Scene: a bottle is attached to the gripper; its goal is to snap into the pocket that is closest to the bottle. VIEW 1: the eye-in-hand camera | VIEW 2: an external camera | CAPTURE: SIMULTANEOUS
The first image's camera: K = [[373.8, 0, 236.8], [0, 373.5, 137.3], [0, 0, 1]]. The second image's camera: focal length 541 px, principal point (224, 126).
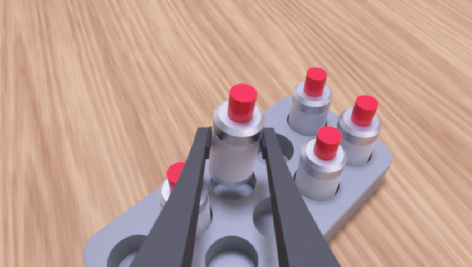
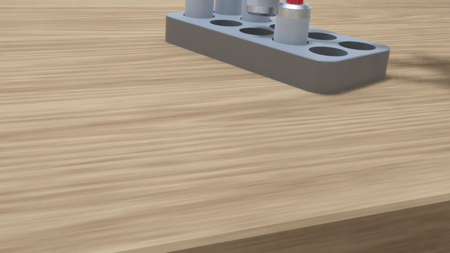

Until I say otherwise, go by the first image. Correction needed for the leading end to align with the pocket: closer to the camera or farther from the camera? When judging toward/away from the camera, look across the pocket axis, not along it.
Farther
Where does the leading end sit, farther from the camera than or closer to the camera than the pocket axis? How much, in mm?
2.7 mm closer
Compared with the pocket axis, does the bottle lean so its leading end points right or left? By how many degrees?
6° left
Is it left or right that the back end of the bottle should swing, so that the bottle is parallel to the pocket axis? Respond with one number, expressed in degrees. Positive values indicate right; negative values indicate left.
-6
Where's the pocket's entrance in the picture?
(233, 180)
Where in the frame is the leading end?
(230, 171)
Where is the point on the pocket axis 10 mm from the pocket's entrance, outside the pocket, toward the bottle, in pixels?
(233, 168)
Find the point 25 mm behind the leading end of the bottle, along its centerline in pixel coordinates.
(235, 138)
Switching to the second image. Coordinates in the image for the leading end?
(262, 15)
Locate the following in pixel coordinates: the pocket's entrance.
(256, 31)
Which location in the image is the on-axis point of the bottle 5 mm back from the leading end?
(262, 7)
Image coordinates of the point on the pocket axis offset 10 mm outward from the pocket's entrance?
(257, 17)
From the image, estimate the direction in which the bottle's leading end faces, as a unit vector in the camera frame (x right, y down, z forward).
[-0.07, 0.96, 0.27]
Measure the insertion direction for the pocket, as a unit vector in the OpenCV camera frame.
[-0.07, 0.93, 0.37]
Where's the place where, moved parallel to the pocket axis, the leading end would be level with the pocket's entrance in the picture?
(260, 32)
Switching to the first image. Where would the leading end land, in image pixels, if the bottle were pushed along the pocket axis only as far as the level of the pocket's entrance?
(230, 184)
